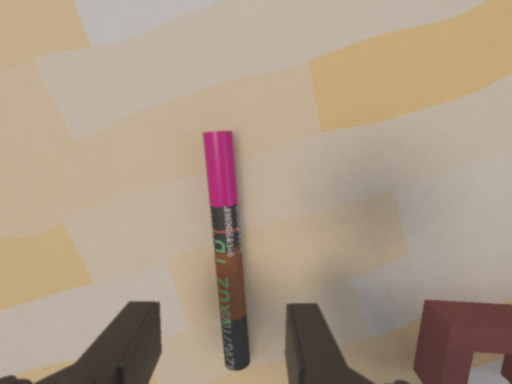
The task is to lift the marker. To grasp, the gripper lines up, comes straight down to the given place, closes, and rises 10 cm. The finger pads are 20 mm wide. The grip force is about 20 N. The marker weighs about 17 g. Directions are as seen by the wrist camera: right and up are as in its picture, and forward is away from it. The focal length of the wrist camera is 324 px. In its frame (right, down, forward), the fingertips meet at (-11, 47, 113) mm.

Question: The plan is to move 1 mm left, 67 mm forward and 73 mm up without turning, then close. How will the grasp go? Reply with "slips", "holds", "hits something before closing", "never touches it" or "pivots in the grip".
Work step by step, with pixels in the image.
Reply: Open fingertips: (194, 144) and (272, 145)
Their height above the table: 6 mm
Way in: clear.
The fingers overlap it by 10 mm from their tips.
Width at the pads: 15 mm
Once gripped, the pads press on it head-on.
Weight: about 17 g
Center of mass: (228, 253), 63 mm horizontally from the middle of where it's gripped
The pads can hold that.
Answer: holds

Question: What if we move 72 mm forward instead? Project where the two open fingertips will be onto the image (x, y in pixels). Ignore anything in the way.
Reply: (198, 274) and (273, 275)
